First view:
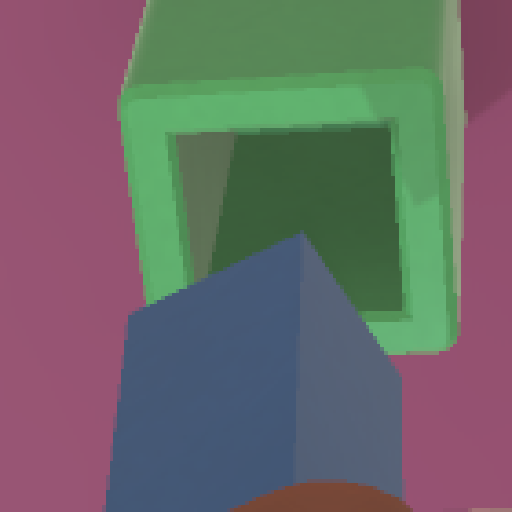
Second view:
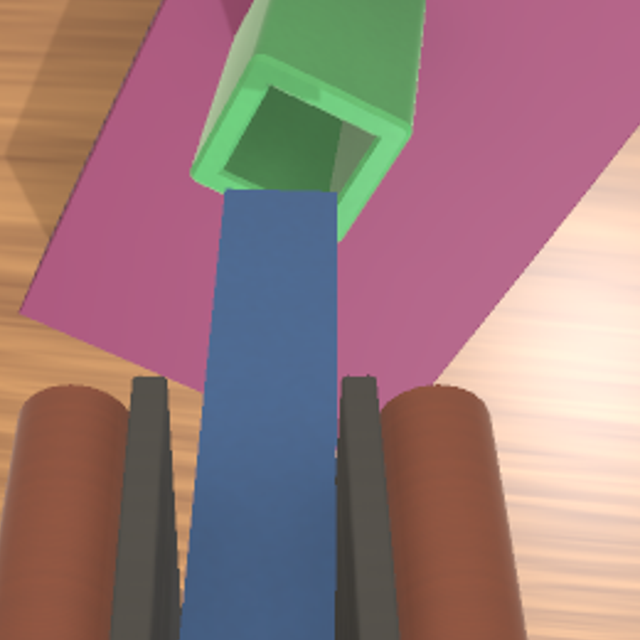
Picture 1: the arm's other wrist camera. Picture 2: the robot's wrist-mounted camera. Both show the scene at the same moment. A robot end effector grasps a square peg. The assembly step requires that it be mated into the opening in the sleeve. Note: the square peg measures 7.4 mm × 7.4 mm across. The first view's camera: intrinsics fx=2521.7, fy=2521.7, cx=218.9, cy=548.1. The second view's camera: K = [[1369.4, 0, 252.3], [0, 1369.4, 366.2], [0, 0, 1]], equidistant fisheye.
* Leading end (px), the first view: (265, 345)
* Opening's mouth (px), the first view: (291, 227)
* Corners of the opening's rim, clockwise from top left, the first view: (174, 137), (389, 124), (404, 313), (198, 323)
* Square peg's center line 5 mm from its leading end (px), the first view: (261, 429)
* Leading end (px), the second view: (280, 234)
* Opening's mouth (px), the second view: (297, 155)
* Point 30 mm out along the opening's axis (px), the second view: (229, 458)
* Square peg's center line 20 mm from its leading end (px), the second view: (269, 453)
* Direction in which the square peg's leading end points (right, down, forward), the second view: [0.05, -0.69, 0.72]
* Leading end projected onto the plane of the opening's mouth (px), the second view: (297, 159)
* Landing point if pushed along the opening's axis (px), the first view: (283, 230)
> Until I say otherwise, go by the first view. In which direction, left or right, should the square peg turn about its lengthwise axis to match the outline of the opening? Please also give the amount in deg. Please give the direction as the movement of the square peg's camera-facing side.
24° right
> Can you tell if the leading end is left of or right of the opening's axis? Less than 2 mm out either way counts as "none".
none
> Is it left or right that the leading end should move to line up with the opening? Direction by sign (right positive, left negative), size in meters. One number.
0.0003
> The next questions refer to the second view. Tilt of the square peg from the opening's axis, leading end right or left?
Left
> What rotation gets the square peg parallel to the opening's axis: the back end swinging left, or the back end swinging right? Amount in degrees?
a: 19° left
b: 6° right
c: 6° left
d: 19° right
c
